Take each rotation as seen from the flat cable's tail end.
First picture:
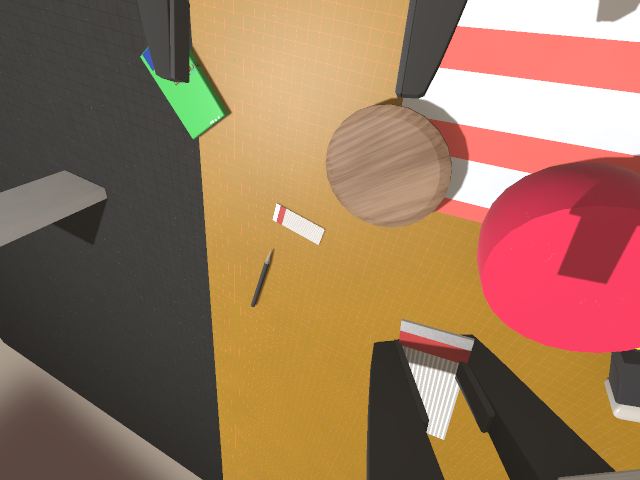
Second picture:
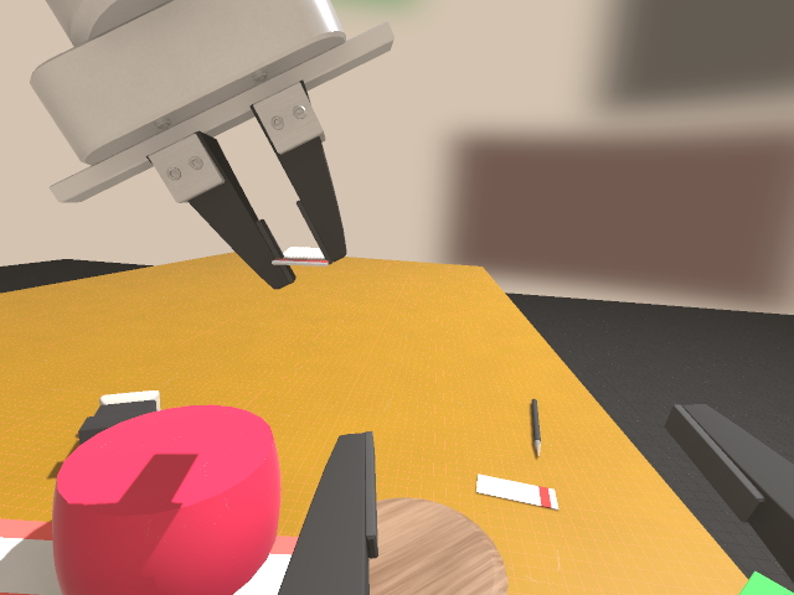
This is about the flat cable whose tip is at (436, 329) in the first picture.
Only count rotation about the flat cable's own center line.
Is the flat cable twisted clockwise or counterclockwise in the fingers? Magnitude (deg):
Counterclockwise, 29°
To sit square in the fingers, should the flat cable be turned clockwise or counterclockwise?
Clockwise
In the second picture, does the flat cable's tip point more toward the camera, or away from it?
Toward
